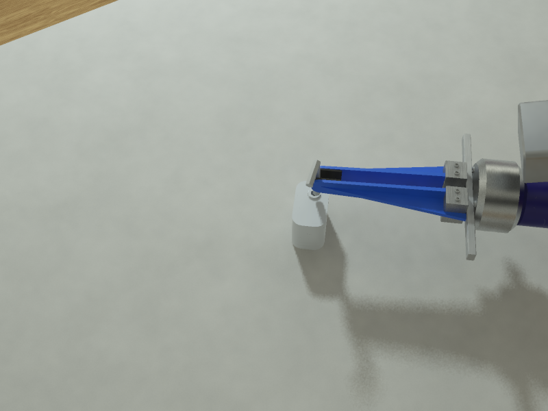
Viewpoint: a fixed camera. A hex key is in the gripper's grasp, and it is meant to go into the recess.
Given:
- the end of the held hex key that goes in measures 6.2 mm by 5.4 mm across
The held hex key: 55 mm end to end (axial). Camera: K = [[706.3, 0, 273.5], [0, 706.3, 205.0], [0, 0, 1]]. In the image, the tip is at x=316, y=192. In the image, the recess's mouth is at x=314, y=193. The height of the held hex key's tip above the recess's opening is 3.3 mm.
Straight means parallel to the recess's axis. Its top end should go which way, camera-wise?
Away from the camera.
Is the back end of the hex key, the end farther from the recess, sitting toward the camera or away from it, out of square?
Toward the camera
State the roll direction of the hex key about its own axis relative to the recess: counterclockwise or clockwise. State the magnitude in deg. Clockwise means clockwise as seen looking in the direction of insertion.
Can't tell exactly from this view: somewhere between 46° clockwise and 6° clockwise. A closer look or another angle would help.
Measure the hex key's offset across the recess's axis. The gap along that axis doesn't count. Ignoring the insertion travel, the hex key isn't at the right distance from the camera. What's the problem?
It's too close to the camera.
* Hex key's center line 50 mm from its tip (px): x=316, y=166
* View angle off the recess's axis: 38°
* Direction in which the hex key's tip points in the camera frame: [0.06, 0.40, 0.92]
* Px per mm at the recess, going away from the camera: 0.9
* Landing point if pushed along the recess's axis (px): x=316, y=195
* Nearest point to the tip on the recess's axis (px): x=314, y=190
